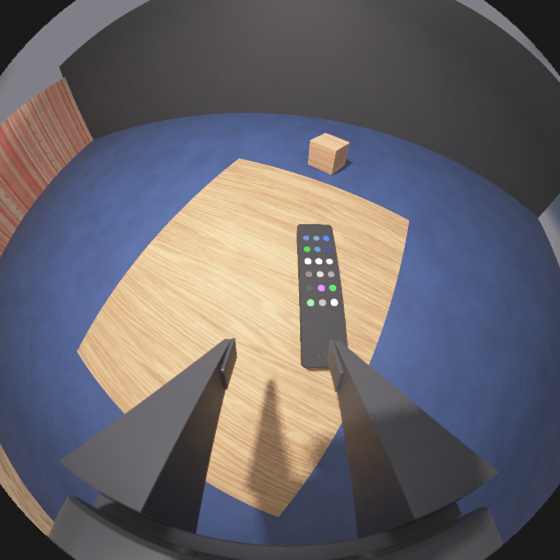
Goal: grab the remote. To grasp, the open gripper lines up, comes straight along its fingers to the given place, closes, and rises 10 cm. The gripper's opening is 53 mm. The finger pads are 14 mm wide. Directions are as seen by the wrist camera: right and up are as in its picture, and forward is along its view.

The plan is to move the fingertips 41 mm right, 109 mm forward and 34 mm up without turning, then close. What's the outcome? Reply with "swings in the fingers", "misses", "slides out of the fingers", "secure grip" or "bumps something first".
secure grip

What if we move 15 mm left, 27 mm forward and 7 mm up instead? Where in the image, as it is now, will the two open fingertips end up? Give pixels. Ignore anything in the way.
(222, 325) and (298, 328)

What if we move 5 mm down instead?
(236, 355) and (327, 357)

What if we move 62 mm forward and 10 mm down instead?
(250, 336) and (312, 337)
